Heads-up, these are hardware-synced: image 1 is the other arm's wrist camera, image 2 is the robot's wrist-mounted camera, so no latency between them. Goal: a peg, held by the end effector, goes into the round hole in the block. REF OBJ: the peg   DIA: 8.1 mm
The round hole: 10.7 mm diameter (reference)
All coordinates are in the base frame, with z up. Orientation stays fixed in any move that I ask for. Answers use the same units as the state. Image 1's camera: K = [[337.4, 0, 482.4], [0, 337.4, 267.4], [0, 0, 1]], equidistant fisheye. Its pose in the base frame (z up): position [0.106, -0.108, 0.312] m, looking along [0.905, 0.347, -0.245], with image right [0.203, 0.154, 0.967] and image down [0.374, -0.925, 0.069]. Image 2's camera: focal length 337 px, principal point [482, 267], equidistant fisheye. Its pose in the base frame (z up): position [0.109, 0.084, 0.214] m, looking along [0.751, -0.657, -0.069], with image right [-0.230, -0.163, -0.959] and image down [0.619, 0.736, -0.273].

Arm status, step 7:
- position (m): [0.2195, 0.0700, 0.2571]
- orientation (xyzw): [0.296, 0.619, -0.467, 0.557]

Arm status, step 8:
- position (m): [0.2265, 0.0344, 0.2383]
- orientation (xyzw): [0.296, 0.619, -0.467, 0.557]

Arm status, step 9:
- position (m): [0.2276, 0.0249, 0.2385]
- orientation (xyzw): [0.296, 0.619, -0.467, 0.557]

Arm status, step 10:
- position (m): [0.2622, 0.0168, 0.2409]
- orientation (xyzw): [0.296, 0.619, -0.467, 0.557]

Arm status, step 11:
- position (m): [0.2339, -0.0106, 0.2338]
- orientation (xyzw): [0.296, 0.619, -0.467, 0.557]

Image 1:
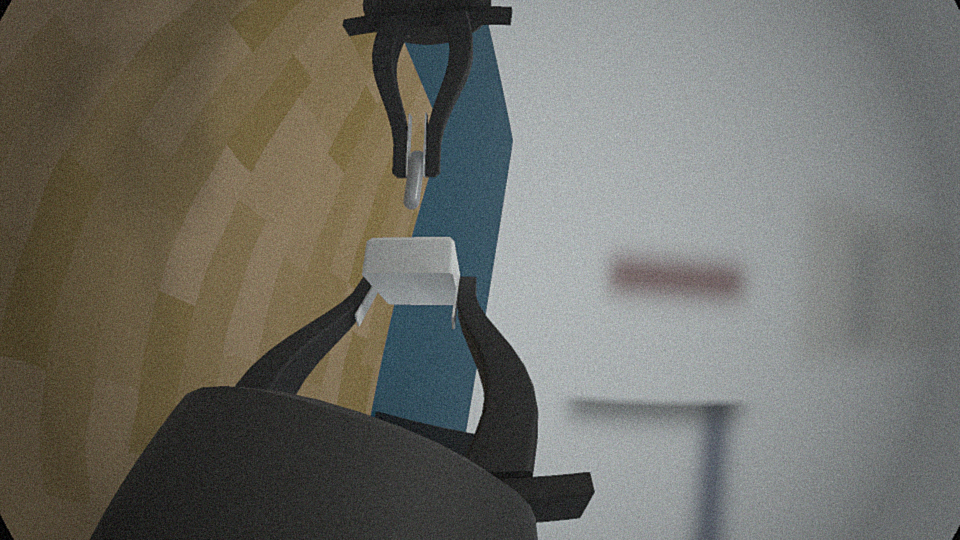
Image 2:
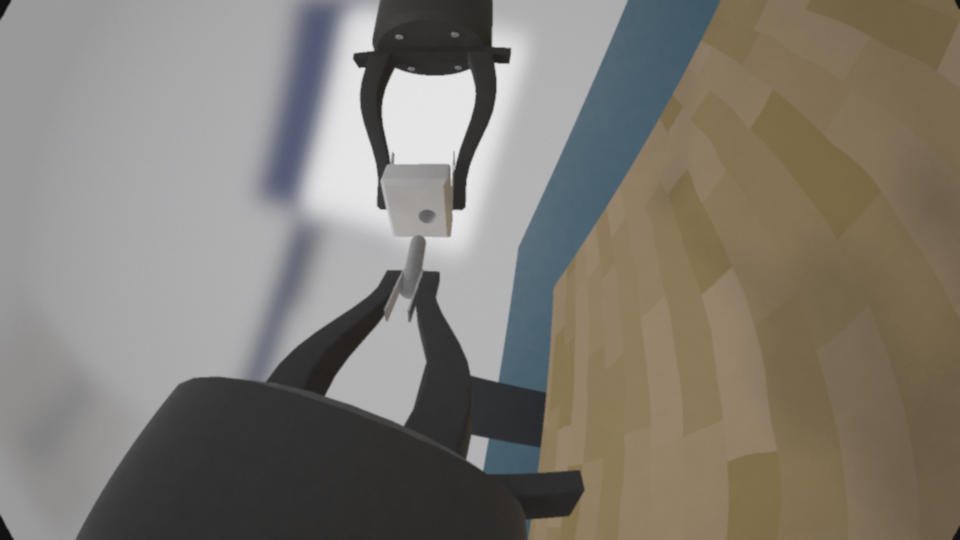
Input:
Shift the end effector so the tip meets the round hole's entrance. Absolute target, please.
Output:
[0.2411, -0.0344, 0.2355]
